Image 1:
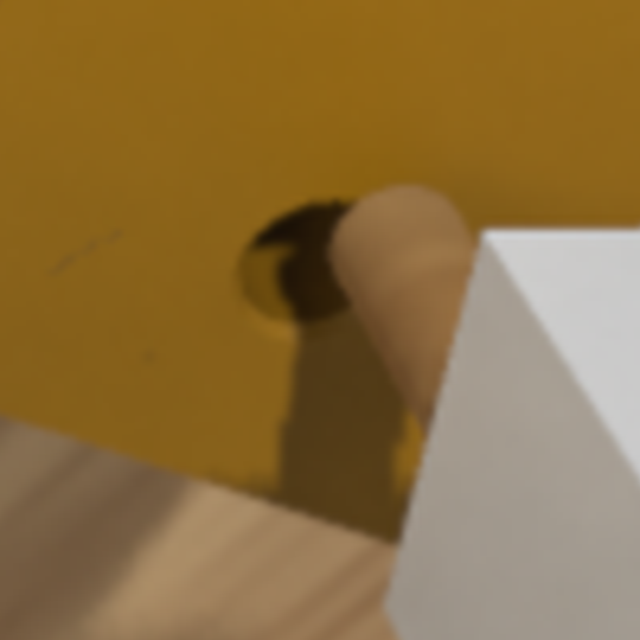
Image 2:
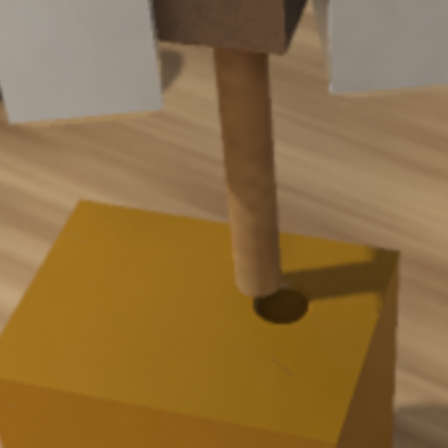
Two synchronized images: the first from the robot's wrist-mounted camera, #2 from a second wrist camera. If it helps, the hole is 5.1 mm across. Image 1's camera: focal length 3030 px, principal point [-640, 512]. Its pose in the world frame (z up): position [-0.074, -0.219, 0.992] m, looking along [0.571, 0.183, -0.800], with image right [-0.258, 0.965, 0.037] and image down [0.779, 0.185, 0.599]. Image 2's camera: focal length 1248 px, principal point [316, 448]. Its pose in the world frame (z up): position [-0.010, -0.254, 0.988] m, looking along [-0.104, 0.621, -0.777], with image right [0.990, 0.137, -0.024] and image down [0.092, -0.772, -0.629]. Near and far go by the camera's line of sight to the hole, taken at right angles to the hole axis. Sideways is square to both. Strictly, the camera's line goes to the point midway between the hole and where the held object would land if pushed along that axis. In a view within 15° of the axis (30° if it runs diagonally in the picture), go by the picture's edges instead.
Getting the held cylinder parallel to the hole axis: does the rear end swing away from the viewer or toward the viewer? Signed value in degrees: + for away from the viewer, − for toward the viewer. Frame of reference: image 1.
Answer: 0.0
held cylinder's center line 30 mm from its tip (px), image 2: [237, 8]
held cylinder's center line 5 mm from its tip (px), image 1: [437, 314]
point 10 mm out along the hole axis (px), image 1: [403, 433]
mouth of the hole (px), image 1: [316, 271]
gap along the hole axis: 0.0011 m
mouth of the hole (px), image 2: [283, 302]
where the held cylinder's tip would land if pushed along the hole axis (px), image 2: [259, 291]
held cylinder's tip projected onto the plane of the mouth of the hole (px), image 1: [382, 220]
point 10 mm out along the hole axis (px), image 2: [278, 224]
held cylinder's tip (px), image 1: [391, 236]
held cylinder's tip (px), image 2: [259, 283]
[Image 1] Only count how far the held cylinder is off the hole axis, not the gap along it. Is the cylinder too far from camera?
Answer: No
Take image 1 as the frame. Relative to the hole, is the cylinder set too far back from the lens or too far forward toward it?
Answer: Too far forward toward the lens, 0.6 mm.
